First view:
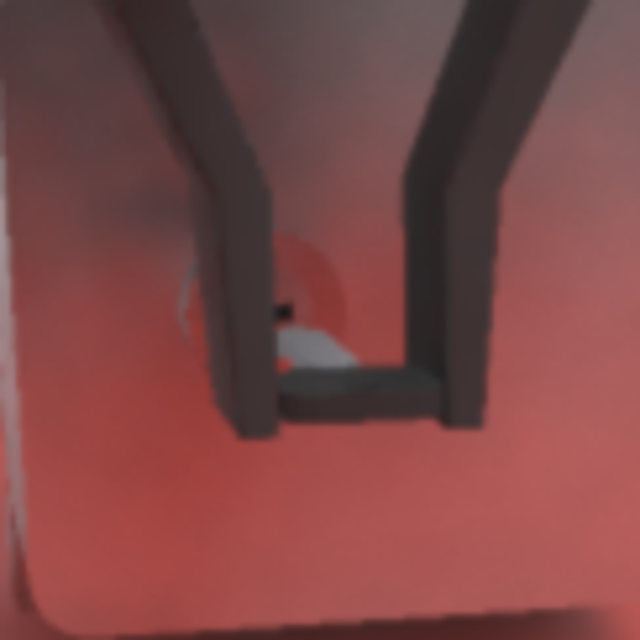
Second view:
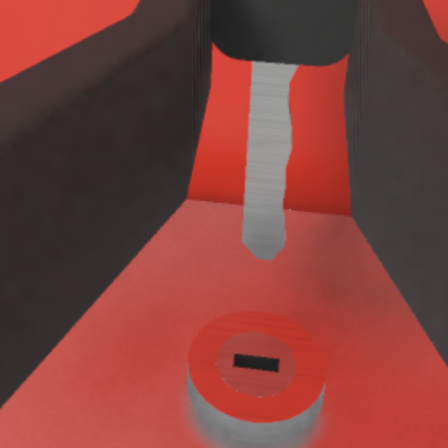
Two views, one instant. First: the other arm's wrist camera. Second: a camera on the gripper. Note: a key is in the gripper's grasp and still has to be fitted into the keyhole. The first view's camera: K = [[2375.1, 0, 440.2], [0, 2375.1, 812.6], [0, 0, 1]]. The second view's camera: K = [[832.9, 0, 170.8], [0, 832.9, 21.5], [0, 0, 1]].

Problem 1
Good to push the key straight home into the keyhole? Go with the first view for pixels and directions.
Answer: Yes. It's lined up and straight, so slide it straight in.
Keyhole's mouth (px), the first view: (266, 313)
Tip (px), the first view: (292, 337)
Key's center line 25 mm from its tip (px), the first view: (325, 369)
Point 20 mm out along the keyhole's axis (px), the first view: (289, 335)
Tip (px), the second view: (264, 254)
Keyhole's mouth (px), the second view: (256, 362)
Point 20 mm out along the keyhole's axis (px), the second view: (263, 267)
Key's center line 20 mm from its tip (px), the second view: (272, 141)
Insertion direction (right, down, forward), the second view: [-0.01, 0.90, 0.44]
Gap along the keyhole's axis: 22 mm
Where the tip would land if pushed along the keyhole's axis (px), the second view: (256, 362)
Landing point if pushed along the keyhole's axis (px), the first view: (266, 313)

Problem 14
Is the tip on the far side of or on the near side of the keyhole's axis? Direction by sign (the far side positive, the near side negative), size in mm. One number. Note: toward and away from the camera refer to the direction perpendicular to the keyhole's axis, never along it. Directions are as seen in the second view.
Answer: 0

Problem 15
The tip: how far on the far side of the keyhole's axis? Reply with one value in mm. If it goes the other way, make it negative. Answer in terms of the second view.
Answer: 0
